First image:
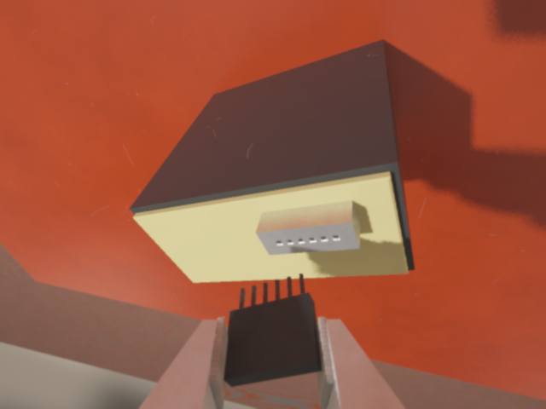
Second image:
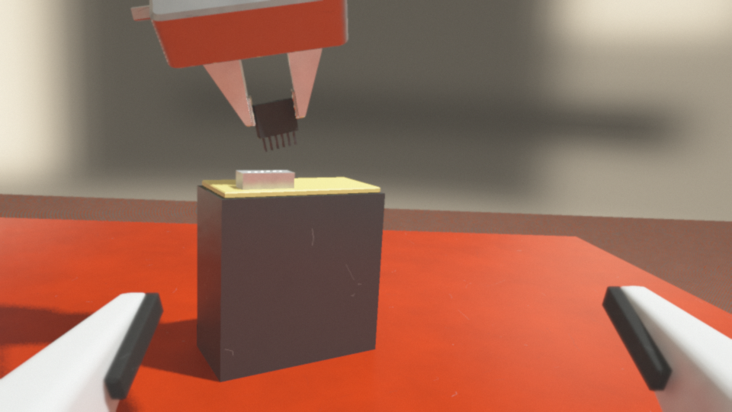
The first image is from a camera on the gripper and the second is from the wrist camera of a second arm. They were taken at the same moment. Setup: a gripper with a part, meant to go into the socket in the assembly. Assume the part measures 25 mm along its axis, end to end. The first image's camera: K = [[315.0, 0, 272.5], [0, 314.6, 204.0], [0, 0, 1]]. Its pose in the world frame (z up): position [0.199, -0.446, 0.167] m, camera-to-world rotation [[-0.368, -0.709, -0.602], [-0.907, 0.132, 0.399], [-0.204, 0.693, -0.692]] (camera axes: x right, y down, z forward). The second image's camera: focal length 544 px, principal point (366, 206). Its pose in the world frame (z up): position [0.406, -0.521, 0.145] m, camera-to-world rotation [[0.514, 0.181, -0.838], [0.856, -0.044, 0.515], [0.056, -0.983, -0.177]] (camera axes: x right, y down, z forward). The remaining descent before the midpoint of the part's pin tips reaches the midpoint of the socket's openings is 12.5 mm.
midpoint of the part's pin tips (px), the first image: (271, 281)
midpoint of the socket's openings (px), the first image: (306, 240)
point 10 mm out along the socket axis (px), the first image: (301, 268)
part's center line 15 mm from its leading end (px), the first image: (271, 332)
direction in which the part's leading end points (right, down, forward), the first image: [-0.01, -0.63, 0.78]
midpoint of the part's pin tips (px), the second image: (281, 147)
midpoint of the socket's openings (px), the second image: (265, 171)
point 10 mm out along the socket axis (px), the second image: (266, 152)
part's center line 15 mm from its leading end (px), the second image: (275, 120)
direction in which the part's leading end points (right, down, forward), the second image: [0.13, 0.94, 0.31]
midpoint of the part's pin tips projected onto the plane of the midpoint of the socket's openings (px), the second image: (280, 171)
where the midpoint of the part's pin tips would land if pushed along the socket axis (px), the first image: (279, 246)
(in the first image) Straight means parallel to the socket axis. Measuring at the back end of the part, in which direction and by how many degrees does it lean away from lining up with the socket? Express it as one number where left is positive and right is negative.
-11°
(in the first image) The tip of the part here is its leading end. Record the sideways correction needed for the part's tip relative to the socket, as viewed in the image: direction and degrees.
Right, 11°
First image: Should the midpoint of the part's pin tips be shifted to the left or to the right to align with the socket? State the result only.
right
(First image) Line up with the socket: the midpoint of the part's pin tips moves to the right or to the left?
right
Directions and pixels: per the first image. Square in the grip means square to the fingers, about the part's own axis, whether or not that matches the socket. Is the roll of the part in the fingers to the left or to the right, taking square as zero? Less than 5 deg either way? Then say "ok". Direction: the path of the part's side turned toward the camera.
left
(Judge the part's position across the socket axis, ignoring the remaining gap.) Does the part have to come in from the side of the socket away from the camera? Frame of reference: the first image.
Yes
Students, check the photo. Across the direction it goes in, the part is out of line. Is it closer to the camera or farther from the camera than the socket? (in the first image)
Farther
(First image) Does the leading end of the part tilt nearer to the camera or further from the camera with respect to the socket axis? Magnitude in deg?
7 deg further
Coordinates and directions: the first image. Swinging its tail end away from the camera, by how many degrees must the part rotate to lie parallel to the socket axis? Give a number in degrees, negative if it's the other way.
7
